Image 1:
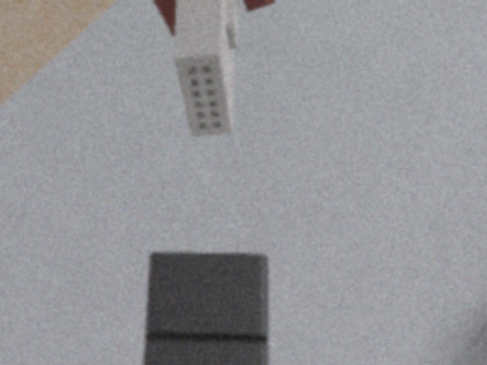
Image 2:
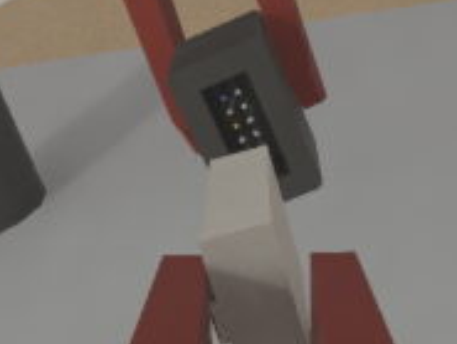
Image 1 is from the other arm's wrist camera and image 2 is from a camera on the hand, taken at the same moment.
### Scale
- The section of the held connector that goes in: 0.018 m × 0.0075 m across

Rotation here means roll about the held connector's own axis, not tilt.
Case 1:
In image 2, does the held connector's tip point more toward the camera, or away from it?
Away
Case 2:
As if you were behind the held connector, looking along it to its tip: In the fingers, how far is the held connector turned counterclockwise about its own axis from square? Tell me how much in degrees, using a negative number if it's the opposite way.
15
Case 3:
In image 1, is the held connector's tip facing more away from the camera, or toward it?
Toward
